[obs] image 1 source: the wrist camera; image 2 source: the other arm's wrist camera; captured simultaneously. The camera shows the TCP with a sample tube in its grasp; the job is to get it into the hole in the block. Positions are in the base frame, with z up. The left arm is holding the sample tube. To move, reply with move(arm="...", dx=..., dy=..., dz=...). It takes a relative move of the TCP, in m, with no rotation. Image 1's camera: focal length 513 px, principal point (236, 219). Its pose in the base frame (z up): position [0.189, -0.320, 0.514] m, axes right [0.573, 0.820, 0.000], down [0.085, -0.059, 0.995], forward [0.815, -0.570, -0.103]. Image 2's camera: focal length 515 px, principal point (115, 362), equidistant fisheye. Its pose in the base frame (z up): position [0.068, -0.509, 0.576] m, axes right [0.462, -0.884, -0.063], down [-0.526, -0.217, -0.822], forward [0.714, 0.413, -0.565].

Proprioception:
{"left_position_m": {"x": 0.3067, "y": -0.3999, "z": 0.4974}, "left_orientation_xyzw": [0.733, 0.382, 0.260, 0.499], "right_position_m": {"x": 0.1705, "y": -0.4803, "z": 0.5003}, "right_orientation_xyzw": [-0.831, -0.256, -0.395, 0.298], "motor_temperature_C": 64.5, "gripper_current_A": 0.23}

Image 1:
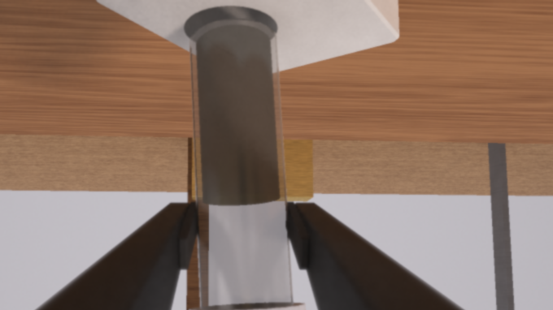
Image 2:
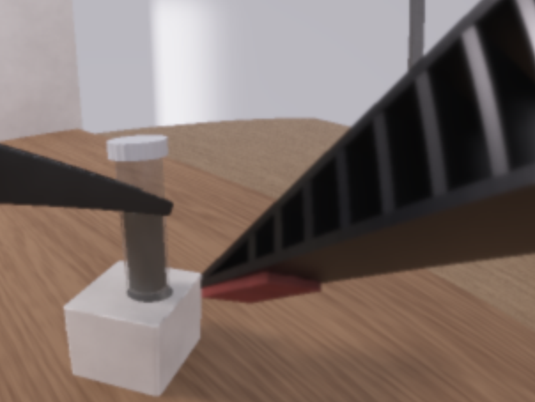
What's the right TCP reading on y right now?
-0.4803 m
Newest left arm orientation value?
[0.733, 0.382, 0.260, 0.499]
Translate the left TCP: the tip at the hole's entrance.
move(arm="left", dx=0.0001, dy=-0.0008, dz=-0.0027)
